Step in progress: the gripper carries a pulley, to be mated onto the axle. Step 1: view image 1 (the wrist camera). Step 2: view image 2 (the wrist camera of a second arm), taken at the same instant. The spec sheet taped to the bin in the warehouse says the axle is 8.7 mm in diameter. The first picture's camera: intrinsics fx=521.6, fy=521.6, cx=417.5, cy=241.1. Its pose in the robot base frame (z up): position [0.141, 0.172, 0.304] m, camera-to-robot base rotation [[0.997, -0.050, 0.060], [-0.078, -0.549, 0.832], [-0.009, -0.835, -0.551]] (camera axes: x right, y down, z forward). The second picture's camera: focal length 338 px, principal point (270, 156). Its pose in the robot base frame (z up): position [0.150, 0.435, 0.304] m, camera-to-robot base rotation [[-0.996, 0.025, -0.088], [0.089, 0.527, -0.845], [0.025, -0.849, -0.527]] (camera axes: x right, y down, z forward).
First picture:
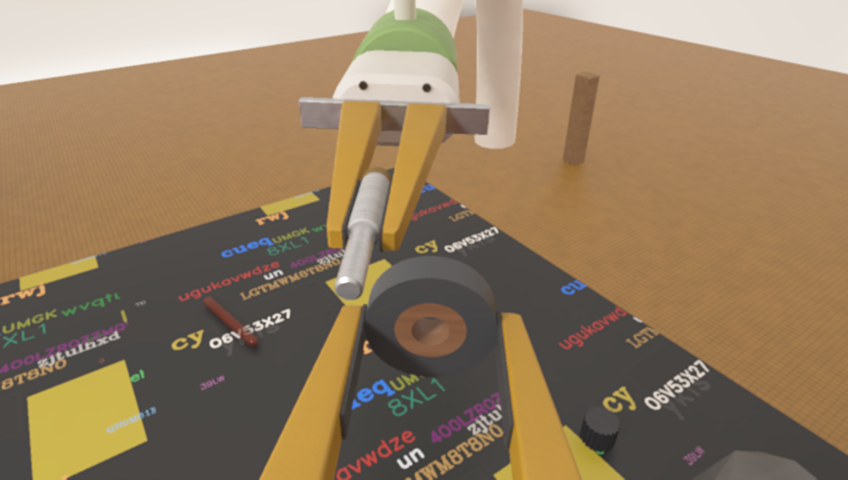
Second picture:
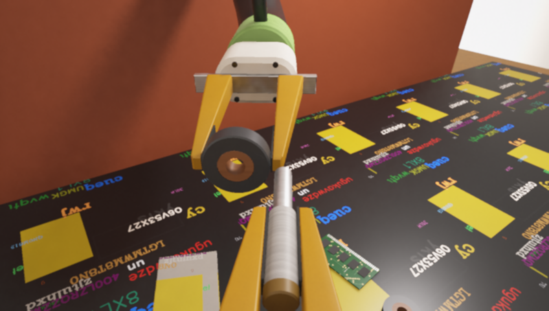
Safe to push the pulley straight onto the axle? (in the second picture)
Not yet. Shift the pulley 24.7 mm to the right and 3.2 mm nearer to the camera. Then guide it straight on.
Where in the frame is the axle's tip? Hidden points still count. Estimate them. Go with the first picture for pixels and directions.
(348, 290)
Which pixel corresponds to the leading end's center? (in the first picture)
(431, 305)
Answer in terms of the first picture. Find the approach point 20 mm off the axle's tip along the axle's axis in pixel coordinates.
(336, 337)
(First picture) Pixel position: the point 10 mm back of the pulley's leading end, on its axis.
(430, 329)
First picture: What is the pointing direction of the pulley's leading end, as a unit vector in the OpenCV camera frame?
[0.05, -0.55, 0.84]
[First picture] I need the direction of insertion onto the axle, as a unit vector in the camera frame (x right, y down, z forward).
[0.05, -0.55, 0.84]
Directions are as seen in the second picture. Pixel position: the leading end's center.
(235, 166)
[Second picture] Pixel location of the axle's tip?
(283, 172)
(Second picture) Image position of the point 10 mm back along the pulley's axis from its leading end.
(237, 156)
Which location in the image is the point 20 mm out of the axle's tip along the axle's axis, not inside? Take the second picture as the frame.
(283, 152)
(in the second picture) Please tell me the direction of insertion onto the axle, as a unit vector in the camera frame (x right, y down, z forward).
[-0.04, 0.53, -0.85]
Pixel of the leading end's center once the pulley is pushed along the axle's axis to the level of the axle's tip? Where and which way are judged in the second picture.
(234, 172)
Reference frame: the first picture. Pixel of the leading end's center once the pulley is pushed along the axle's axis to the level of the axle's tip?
(432, 295)
